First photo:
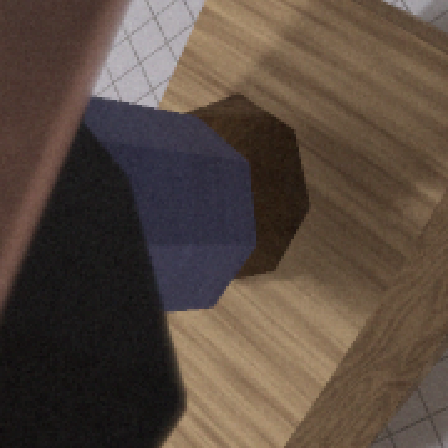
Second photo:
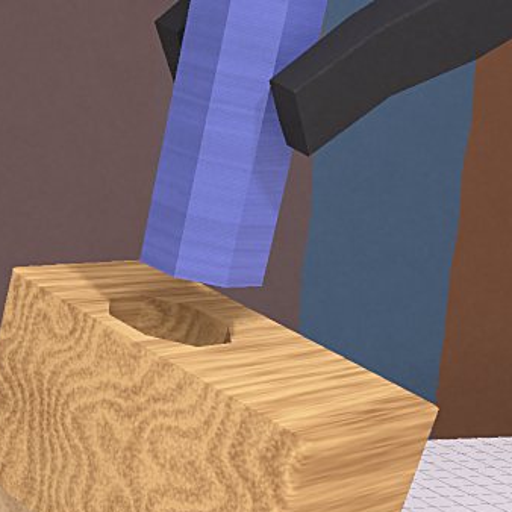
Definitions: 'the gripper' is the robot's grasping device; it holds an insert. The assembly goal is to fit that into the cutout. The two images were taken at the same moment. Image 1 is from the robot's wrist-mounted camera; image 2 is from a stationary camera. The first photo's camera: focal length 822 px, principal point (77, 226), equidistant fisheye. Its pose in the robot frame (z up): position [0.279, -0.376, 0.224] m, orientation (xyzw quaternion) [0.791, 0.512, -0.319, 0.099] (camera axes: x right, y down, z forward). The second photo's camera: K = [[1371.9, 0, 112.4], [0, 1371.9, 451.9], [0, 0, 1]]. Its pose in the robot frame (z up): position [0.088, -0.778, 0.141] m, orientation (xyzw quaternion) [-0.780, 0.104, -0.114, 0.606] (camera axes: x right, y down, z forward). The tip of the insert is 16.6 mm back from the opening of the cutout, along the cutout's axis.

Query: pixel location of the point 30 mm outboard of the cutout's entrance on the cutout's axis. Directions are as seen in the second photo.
(197, 215)

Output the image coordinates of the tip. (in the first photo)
(173, 215)

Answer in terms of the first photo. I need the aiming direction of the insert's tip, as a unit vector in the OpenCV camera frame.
[0.70, 0.02, 0.72]

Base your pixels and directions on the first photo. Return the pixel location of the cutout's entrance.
(227, 189)

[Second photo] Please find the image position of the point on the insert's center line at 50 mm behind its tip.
(241, 79)

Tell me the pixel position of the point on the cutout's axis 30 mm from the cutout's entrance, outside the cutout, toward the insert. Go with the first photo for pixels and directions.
(120, 190)

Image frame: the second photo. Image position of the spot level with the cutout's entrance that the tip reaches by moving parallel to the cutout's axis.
(185, 324)

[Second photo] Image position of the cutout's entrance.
(169, 320)

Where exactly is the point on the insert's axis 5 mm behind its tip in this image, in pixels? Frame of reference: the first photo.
(155, 214)

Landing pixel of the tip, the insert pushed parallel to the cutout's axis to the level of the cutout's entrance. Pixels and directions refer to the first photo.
(228, 212)

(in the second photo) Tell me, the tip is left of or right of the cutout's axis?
right

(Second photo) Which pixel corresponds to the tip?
(201, 267)

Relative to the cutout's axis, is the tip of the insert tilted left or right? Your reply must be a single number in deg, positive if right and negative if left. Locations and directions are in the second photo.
+3

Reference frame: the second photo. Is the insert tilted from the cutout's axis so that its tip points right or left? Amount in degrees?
right, 3 degrees

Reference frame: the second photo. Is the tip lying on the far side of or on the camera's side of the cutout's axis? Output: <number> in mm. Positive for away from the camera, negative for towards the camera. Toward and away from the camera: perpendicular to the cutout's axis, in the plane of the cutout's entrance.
-0.3

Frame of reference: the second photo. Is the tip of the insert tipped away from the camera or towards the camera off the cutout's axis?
towards

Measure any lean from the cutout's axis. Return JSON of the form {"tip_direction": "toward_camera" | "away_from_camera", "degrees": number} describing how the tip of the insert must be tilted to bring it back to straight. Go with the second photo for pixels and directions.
{"tip_direction": "away_from_camera", "degrees": 2}

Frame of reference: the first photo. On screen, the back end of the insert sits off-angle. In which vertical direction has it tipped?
Up
